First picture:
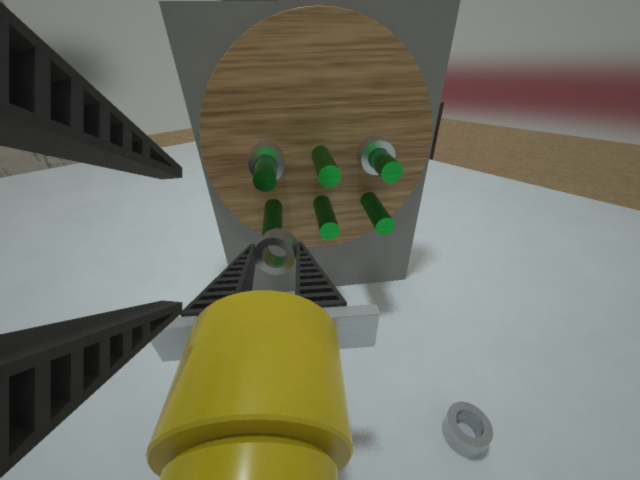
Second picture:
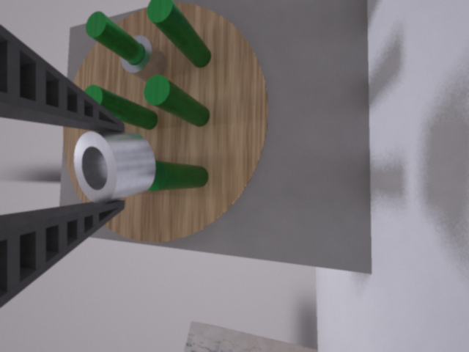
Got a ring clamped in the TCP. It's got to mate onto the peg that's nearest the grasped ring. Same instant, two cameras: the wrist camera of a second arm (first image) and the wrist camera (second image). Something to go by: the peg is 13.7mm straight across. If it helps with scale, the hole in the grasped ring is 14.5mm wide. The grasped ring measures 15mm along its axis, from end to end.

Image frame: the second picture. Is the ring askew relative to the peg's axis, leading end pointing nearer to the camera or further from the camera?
nearer
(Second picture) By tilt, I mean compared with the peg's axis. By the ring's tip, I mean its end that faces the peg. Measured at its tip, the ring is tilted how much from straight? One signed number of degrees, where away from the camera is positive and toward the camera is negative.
-10°
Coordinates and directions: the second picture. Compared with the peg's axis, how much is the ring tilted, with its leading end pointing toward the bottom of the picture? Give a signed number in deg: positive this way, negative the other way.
-11
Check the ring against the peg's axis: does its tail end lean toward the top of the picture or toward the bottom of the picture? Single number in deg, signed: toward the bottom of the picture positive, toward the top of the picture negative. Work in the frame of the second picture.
11
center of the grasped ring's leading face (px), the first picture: (279, 246)
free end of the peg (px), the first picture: (272, 236)
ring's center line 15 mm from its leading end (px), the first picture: (274, 256)
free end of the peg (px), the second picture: (153, 175)
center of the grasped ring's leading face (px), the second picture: (134, 163)
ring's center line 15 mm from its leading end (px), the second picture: (94, 168)
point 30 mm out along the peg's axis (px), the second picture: (89, 174)
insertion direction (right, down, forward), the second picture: [0.31, 0.06, 0.95]
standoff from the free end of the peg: 11.7 mm
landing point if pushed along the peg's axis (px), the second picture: (154, 165)
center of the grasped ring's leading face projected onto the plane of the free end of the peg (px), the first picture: (279, 235)
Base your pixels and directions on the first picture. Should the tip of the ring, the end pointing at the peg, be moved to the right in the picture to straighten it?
No
